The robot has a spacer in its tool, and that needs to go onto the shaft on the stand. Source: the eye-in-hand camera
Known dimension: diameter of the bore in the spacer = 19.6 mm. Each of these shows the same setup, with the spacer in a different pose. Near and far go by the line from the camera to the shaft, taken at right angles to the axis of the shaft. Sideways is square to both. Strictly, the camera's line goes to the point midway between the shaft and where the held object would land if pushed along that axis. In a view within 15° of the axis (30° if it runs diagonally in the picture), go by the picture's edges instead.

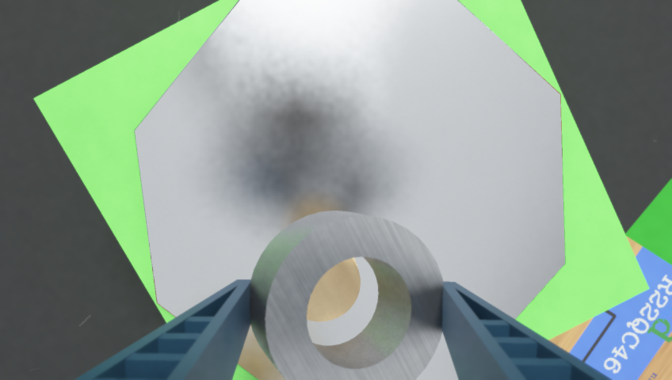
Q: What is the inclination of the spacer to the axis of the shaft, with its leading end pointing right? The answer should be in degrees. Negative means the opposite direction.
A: -17

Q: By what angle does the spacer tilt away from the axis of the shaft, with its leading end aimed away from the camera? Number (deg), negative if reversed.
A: 4

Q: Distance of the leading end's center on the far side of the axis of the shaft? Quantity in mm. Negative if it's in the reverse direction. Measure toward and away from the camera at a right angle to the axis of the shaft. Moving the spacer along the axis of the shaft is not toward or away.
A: -4.4
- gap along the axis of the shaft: 23.8 mm

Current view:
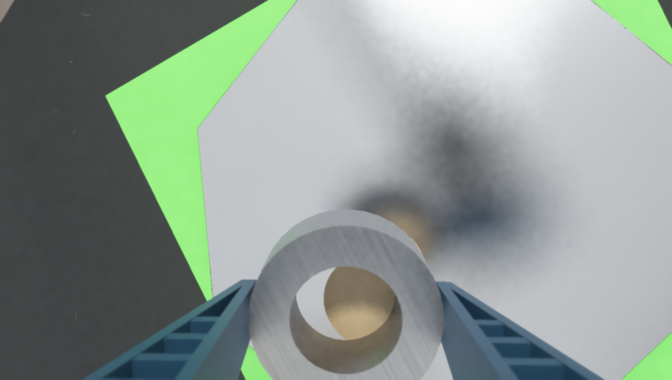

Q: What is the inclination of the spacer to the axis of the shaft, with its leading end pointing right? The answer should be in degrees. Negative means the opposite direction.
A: -11
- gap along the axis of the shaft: 3.2 mm

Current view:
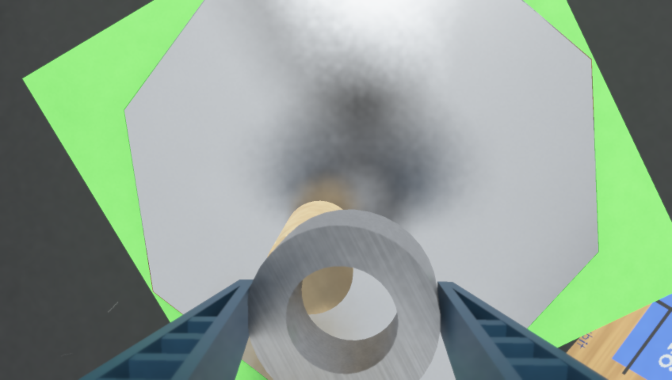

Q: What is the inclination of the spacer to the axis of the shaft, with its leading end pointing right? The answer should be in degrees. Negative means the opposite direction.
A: 5
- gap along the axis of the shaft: 10.8 mm

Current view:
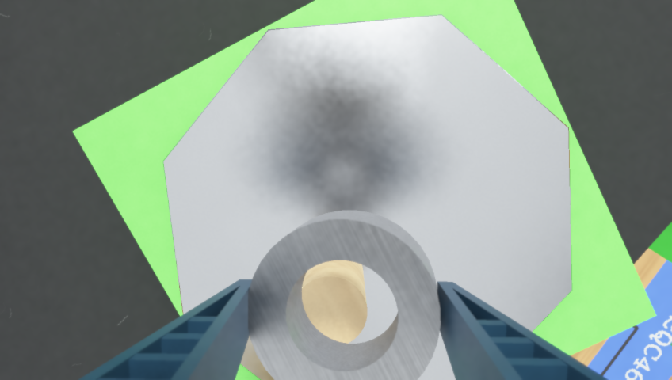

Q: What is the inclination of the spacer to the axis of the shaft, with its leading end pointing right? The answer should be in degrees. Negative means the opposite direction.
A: 7

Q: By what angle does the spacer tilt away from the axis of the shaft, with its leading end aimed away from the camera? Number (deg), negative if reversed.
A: 5

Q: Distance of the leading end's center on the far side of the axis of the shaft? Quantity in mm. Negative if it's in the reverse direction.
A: -16.1
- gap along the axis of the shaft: 32.4 mm

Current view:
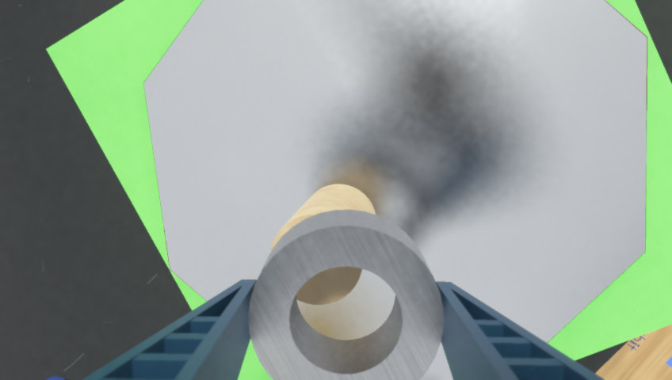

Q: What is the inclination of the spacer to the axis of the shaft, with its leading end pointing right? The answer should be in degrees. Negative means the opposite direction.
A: -6

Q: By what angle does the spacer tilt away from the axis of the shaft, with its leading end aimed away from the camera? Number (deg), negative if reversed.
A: 5

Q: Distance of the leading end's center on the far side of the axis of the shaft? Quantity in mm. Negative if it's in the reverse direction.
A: 2.1
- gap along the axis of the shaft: 3.5 mm

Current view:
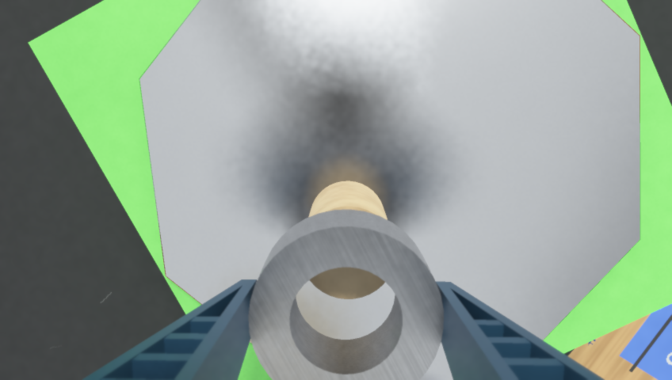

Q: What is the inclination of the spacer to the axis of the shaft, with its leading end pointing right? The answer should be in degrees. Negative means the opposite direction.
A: 0

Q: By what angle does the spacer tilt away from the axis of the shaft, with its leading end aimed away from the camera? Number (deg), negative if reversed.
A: -1

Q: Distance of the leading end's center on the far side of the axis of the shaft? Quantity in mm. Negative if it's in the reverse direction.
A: 7.5
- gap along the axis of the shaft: 2.1 mm

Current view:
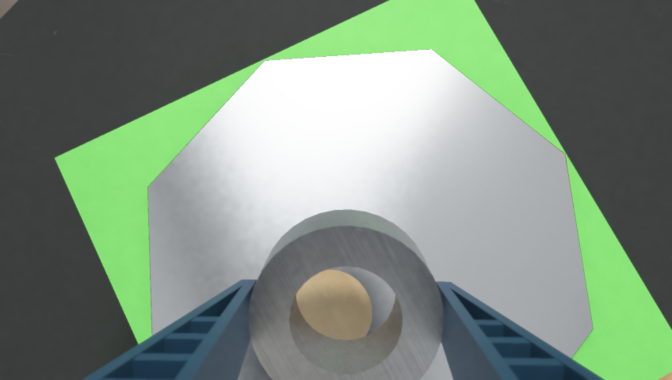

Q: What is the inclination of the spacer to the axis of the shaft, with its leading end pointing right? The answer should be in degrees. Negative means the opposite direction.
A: 2

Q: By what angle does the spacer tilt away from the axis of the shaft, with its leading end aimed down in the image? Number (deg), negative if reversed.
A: -20

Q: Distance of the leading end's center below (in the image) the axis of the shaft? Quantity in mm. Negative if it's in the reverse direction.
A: -4.1

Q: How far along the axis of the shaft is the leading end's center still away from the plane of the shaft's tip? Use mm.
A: Hard to tell when looking along the axis: probably 6 to 20 mm. A look from the side would settle it.

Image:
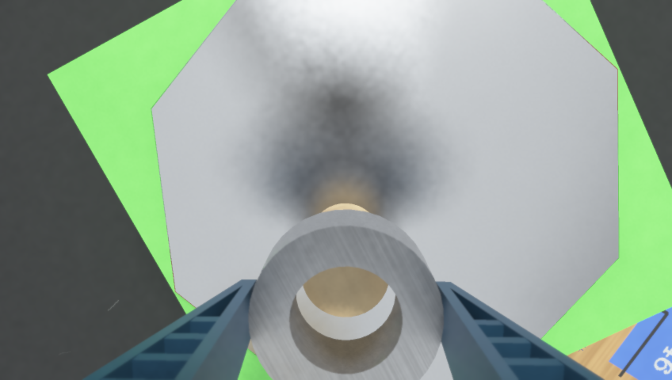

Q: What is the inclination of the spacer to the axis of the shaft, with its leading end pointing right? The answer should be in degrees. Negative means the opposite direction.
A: 0

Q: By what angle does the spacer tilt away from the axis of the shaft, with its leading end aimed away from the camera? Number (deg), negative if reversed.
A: 0

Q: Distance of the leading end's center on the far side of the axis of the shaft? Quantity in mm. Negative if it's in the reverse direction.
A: 0.0
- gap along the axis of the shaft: 11.6 mm
